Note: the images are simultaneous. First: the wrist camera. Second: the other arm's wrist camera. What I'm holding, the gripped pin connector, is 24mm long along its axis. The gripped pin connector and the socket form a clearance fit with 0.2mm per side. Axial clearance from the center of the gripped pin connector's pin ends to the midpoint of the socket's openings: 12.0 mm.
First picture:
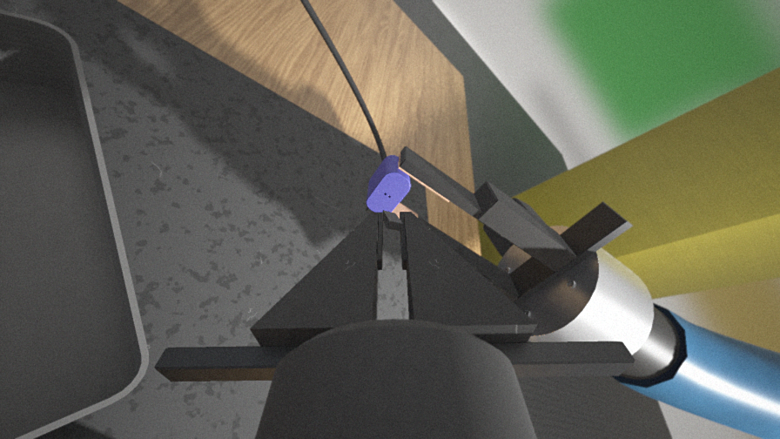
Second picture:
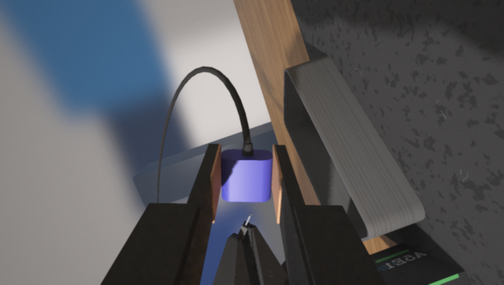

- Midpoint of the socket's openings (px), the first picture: x=387, y=195
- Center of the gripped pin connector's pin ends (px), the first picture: x=385, y=211
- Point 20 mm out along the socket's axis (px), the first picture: x=386, y=216
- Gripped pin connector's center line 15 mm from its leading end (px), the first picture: x=391, y=219
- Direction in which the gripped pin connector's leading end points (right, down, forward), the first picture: [-0.17, -0.28, 0.95]
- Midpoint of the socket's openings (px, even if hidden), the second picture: x=247, y=194
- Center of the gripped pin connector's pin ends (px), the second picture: x=250, y=214
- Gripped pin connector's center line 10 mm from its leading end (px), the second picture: x=244, y=228
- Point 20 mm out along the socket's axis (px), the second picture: x=246, y=225
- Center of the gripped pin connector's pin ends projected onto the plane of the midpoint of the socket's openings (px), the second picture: x=251, y=195
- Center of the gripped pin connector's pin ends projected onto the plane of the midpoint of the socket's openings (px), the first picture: x=386, y=199

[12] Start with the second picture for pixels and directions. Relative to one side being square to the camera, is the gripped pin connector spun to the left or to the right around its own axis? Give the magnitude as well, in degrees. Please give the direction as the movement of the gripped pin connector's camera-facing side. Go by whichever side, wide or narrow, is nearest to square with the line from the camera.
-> Can't tell exactly from this view: somewhere between 34° left and 42° right. I'd look again from closer, or from another side.

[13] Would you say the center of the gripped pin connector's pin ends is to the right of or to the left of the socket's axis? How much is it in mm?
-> 2.2 mm right

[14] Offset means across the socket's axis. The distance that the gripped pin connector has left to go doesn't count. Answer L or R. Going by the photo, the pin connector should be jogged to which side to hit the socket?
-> L

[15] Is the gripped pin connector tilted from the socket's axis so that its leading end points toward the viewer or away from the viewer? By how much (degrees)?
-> 2° toward

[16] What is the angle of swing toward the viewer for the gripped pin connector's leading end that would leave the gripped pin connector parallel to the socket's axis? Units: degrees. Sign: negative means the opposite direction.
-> -2

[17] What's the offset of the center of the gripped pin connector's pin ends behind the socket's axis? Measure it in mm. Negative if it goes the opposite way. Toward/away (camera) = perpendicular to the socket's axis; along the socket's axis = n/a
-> -0.8

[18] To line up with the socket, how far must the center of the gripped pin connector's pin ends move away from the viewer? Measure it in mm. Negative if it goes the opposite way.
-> +0.8

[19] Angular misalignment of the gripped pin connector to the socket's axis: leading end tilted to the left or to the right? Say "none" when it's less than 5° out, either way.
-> Right

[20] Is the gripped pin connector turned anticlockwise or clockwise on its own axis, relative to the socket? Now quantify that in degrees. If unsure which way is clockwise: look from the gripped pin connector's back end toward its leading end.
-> Hard to tell from this view: somewhere between 11° anticlockwise and 50° anticlockwise. A closer look or another angle would help.

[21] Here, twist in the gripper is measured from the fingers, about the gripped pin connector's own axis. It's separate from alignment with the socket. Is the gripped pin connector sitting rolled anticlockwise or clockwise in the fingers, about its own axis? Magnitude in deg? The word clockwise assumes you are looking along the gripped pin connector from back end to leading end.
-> Unclear from this view: probably between 29° clockwise and 10° anticlockwise. I'd look again from closer, or from another side.
